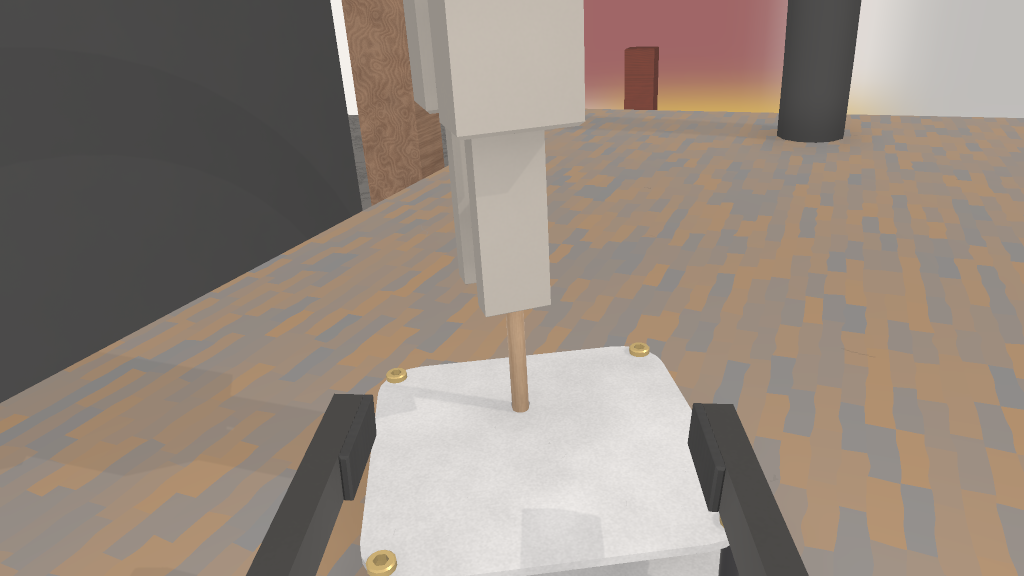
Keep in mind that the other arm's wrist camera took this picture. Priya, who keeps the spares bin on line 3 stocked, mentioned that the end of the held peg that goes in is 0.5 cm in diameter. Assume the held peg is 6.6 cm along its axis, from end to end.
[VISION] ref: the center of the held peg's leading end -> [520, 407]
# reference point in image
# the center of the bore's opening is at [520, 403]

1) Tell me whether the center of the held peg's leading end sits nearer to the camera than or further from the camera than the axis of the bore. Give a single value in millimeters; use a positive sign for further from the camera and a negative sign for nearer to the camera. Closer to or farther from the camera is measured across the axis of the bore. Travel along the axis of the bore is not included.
-2.3
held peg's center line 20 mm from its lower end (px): [516, 348]
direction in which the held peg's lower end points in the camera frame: [0.06, 0.91, 0.41]
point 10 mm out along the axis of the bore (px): [518, 374]

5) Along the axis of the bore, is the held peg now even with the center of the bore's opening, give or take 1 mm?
yes
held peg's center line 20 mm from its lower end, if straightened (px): [516, 348]
